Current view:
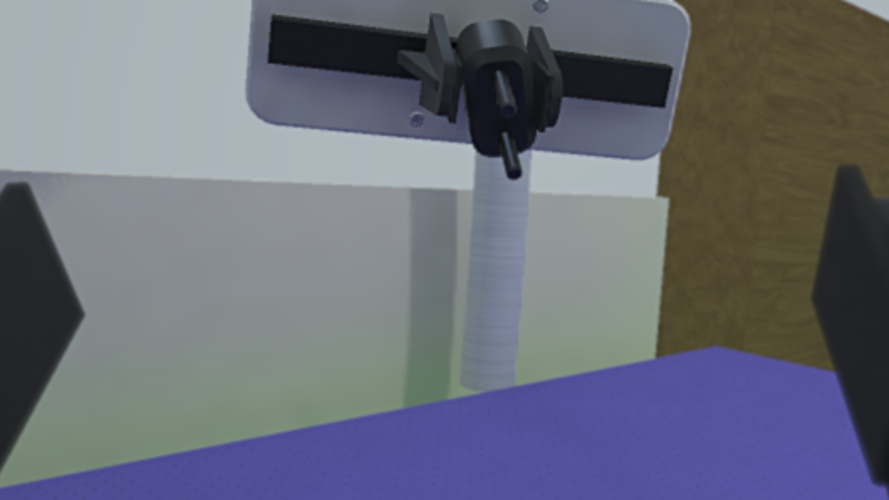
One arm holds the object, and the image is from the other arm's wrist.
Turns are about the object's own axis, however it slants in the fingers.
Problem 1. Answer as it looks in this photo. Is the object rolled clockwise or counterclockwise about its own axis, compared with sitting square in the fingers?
Counterclockwise
